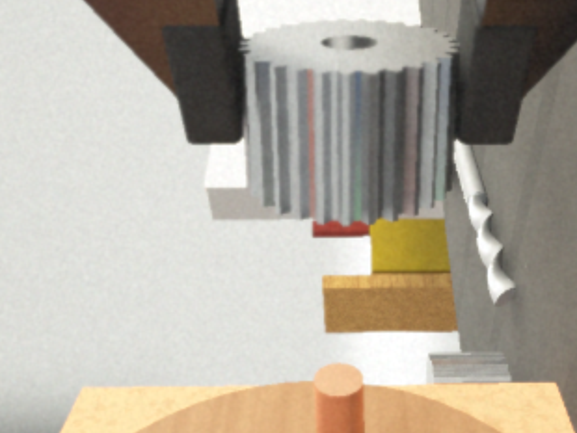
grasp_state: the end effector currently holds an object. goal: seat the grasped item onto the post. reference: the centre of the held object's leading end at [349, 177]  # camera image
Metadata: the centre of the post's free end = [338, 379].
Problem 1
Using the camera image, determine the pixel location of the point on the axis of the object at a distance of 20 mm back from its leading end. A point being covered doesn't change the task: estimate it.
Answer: [349, 64]
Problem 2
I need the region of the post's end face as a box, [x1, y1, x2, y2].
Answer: [313, 362, 363, 396]
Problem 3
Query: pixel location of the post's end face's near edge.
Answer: [338, 396]
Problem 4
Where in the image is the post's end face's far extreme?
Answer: [338, 362]
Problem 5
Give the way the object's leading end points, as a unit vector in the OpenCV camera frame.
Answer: [0.00, 0.94, 0.35]
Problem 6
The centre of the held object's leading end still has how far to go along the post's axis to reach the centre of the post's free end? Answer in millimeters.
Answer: 36.7 mm
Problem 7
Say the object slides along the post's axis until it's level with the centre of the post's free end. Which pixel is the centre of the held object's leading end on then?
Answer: [351, 354]
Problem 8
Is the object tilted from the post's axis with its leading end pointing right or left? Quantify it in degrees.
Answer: Left, 1 degree
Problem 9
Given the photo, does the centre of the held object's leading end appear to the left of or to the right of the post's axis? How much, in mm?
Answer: Right, 2.5 mm
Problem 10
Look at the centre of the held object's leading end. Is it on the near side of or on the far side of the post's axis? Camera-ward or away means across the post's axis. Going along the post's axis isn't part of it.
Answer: Far side
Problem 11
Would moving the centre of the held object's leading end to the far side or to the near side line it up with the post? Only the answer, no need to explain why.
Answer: Near side
